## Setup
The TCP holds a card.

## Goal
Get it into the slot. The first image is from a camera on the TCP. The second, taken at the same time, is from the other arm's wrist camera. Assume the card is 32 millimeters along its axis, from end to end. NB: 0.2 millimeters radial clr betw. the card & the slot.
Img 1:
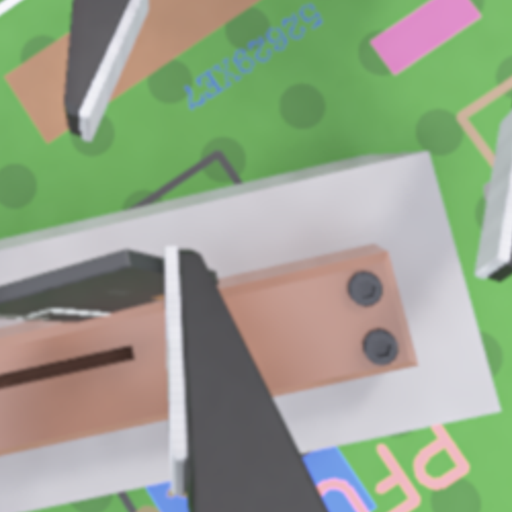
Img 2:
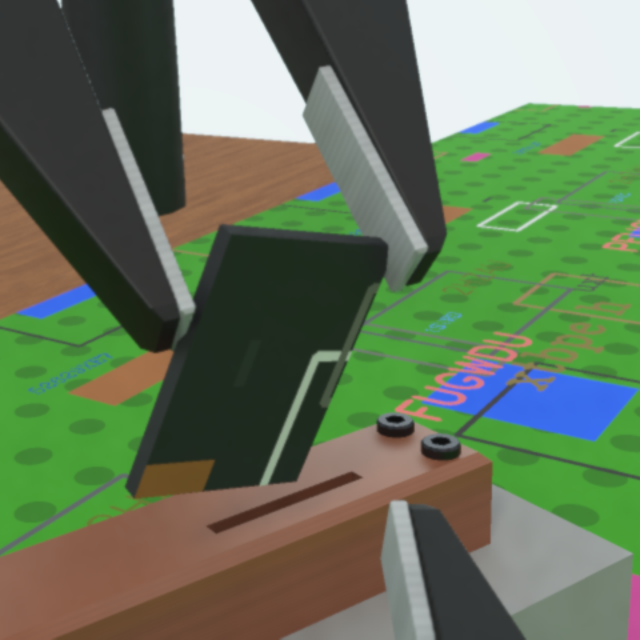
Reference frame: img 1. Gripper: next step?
Swing the card's rear end 19° to the right and 11° toward the bottom of the picture, pivoting on its leading end. Turn it 2° clockwise, as seen from its rear end. Move the card 14.9 mm to the left and 13.4 mm toward the bottom of the picture. Then guide it straight in.
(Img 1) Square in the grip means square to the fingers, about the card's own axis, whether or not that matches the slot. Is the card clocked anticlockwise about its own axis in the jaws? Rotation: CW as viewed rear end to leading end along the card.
Yes
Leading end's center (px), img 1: [145, 297]
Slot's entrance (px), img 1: [62, 367]
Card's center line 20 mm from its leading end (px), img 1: [84, 289]
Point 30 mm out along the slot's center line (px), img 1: [19, 423]
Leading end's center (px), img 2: [214, 485]
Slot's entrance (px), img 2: [287, 501]
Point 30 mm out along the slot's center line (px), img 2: [281, 284]
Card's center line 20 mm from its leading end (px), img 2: [274, 334]
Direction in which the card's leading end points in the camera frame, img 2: [-0.31, 0.89, 0.34]
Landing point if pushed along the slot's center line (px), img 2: [219, 578]
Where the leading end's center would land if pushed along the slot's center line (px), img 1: [151, 286]
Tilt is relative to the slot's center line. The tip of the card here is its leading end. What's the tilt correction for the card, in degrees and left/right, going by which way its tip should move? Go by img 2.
21° right
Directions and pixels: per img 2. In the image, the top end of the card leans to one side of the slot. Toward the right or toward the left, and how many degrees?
Toward the right, 21°
